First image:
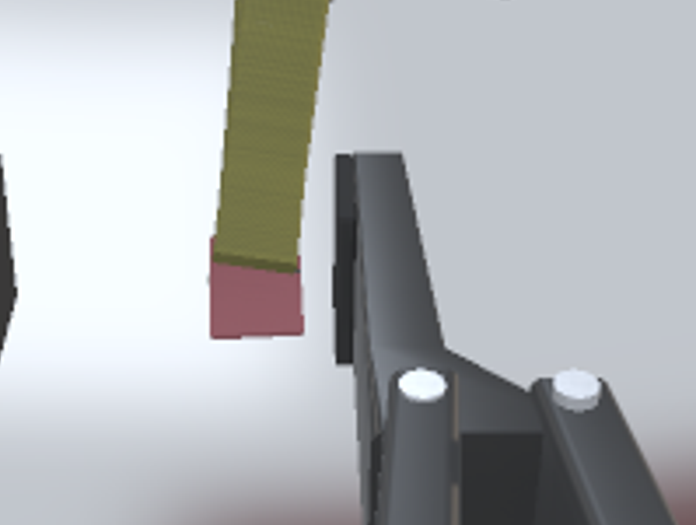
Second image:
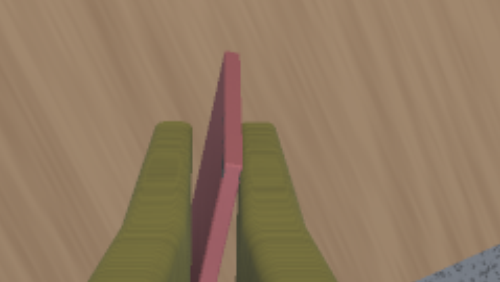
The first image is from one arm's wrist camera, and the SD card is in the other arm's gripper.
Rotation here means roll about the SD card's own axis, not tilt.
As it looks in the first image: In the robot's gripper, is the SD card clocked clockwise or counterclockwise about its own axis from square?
Counterclockwise
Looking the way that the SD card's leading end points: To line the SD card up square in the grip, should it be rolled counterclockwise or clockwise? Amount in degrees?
Counterclockwise, 10.4 deg
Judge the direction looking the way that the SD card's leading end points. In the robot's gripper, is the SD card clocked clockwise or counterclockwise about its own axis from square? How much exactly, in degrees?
Clockwise, 10.4 deg
